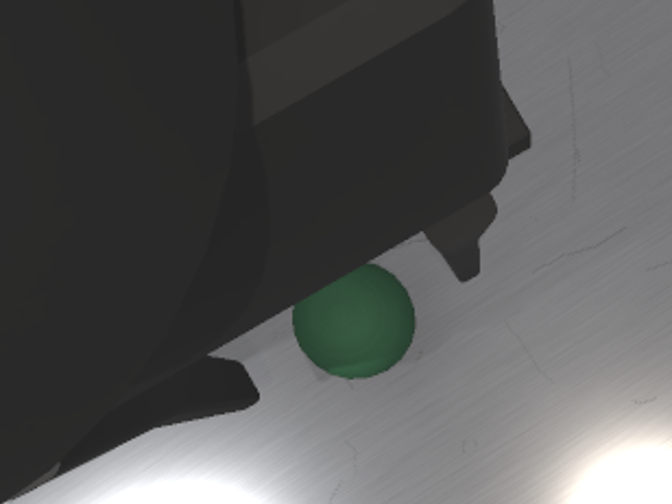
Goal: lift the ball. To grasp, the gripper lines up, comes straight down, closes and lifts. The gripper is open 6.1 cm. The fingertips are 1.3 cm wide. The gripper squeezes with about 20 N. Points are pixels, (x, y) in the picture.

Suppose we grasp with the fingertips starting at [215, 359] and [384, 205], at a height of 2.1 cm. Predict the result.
It slips out as the fingers close.
